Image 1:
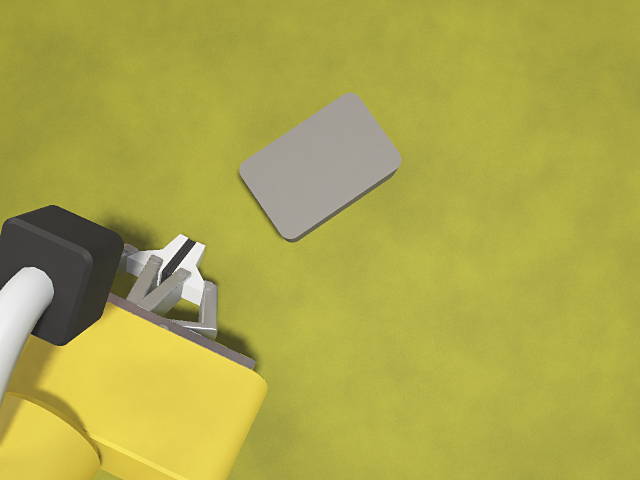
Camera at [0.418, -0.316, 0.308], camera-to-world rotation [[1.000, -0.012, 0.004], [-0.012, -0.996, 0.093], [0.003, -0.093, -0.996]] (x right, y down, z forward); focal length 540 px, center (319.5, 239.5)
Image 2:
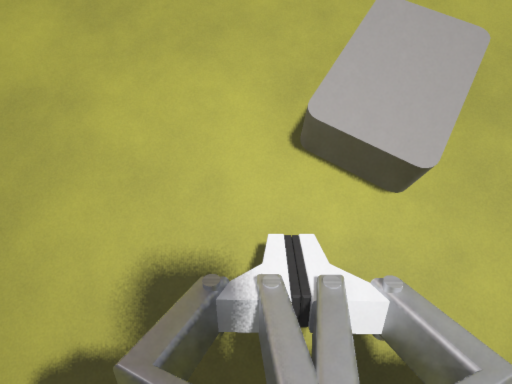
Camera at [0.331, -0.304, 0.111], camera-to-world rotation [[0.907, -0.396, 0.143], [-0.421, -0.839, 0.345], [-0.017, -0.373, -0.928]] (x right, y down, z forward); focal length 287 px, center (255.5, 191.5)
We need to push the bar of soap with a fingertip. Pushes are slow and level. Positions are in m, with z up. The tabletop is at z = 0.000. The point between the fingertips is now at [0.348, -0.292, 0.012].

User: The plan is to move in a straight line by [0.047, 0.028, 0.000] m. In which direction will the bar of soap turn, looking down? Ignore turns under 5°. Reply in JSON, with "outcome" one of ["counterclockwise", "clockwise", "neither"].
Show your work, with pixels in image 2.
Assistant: The push goes from [290, 248] to [362, 135].
In image 2, it goes mostly up.
The center of mass is at [391, 89].
The push's line passes through the center of mass.
Pushing up, through the center of mass, slides it with almost no turn.
Answer: {"outcome": "neither"}

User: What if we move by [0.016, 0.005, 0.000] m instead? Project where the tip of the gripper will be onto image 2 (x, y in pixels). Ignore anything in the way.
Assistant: [322, 215]

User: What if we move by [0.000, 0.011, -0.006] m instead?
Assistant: [276, 226]

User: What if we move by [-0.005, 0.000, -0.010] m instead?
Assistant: [277, 258]

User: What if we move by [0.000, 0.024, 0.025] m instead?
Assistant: [260, 156]
